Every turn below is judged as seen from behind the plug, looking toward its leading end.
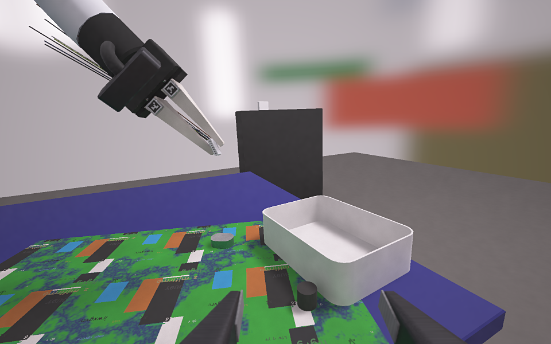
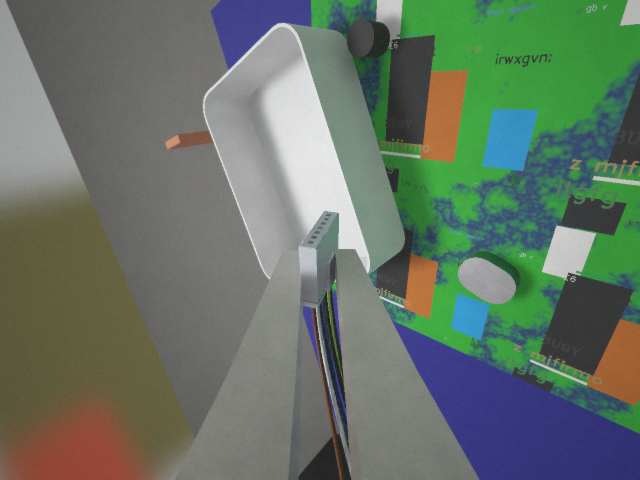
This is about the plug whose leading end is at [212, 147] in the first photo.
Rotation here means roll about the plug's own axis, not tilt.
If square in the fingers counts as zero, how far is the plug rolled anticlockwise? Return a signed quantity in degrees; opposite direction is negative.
+20
